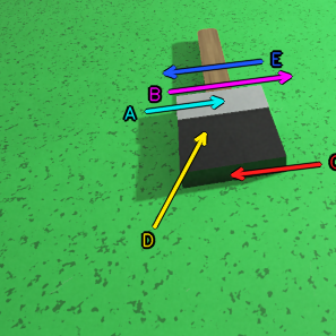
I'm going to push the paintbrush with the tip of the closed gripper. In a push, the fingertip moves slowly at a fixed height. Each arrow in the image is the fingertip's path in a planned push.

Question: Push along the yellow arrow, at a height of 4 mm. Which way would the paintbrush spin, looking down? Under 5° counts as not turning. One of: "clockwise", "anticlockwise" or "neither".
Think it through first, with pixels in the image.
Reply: The push goes from [154, 226] to [204, 134].
In the image, it goes mostly up.
The center of mass is at [221, 102].
The push's line passes through the center of mass.
Pushing up, through the center of mass, slides it with almost no turn.
Answer: neither
